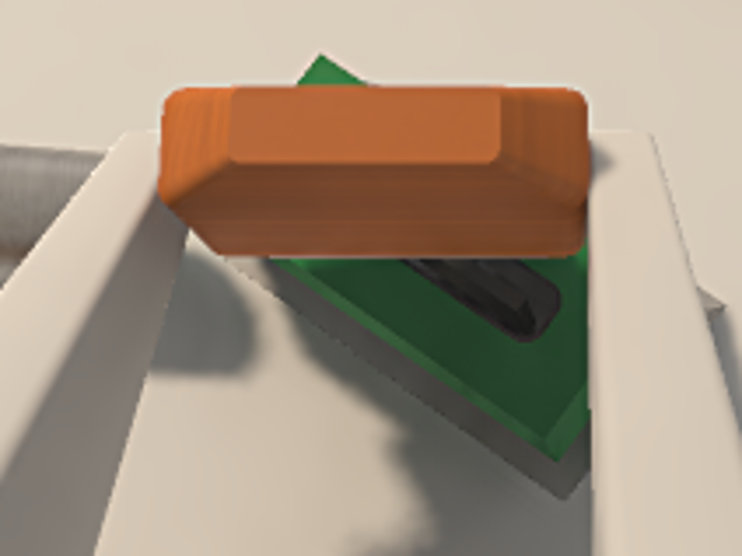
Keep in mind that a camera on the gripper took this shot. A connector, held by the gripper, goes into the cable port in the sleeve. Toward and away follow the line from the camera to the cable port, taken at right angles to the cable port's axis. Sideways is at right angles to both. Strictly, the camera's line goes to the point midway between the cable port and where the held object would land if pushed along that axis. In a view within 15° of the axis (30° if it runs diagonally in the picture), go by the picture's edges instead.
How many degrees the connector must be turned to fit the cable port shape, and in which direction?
36° clockwise
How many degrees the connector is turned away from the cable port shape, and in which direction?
36° counterclockwise
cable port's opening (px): [428, 238]
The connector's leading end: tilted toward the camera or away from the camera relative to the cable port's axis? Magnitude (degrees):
away, 5°
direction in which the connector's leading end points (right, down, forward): [0.00, 0.22, 0.97]
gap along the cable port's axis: 3.0 mm
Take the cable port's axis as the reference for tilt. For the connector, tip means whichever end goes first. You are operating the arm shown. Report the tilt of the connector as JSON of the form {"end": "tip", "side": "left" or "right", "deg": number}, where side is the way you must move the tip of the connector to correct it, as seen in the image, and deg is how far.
{"end": "tip", "side": "right", "deg": 2}
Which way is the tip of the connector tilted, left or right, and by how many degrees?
Left, 2 degrees
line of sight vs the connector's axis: 14°
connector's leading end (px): [409, 233]
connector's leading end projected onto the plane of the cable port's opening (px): [414, 242]
